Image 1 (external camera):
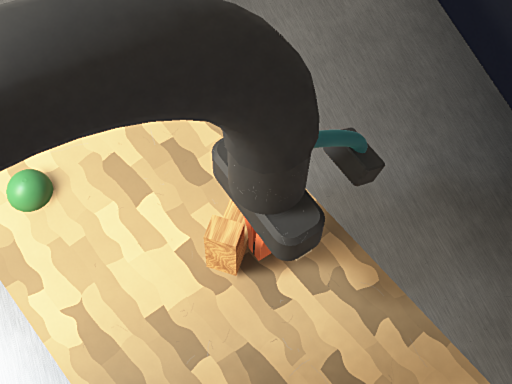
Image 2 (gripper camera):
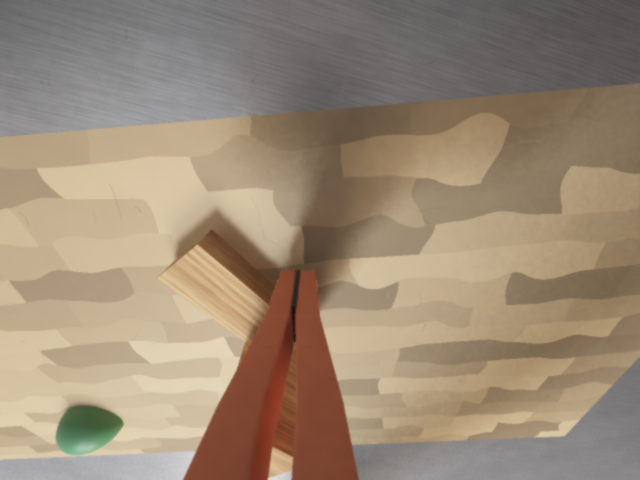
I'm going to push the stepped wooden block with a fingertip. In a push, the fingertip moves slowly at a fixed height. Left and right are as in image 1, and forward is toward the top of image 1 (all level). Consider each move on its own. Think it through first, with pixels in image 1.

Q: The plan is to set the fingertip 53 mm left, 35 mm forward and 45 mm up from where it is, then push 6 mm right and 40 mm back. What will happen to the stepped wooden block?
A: Center of mass: (230, 237)
Path: (208, 195) to (214, 233)
Looking along the push, its line passes 15 mm right of the center of mass.
Pushing on the right turns it counterclockwise.
Answer: It slides, and turns counterclockwise by about 30° (seen from above).

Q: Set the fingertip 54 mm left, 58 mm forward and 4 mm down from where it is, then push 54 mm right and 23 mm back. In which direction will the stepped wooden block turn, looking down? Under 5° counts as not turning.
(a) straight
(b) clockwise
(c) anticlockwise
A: Center of mass: (230, 237)
Path: (210, 198) to (262, 218)
Looking along the push, its line passes 41 mm left of the center of mass.
Pushing on the left turns it clockwise.
Answer: b

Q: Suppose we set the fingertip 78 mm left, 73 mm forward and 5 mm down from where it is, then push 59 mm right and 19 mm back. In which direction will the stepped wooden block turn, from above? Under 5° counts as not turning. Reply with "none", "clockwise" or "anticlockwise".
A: Center of mass: (230, 237)
Path: (187, 185) to (244, 202)
Looking along the push, its line passes 51 mm left of the center of mass.
Pushing on the left turns it clockwise.
Answer: clockwise

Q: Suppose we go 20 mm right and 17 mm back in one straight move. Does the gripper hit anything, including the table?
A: Path of the gripper's tip: (262, 248) to (283, 264)
Height above the table: 10 mm to 10 mm
Nothing is in the way.
Answer: No

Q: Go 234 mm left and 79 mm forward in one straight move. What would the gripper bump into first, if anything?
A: Path of the gripper's tip: (262, 248) to (36, 176)
Height above the table: 10 mm to 10 mm
After 3 mm, a finger hits the stepped wooden block at (245, 243).
Answer: The stepped wooden block
